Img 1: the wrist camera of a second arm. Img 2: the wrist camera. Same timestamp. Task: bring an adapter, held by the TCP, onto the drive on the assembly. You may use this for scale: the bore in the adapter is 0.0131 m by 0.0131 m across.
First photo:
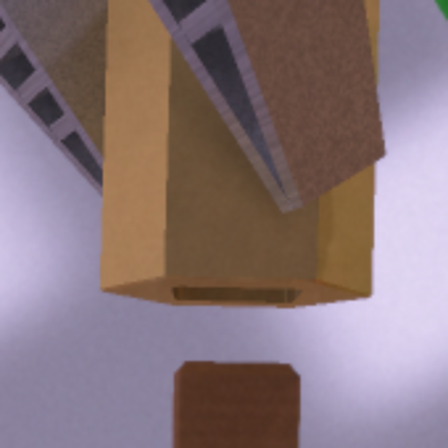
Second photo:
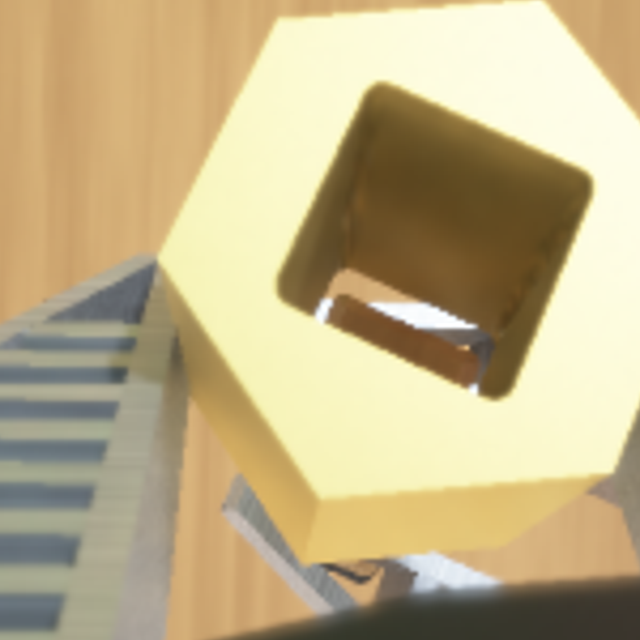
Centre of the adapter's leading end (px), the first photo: (235, 295)
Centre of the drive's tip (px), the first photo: (235, 364)
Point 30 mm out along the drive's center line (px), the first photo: (241, 80)
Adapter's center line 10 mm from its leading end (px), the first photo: (237, 200)
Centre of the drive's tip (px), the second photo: (378, 394)
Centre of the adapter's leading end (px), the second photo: (383, 381)
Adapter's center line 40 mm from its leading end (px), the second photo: (429, 254)
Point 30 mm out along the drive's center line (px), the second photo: (407, 319)
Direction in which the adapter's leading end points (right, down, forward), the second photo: [-0.02, 0.39, 0.92]
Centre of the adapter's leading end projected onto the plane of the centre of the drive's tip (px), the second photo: (377, 396)
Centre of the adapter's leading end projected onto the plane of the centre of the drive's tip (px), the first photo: (233, 364)

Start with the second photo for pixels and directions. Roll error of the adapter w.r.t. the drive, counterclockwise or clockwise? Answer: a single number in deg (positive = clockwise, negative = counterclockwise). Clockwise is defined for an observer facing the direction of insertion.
0

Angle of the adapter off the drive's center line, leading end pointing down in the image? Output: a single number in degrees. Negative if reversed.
0
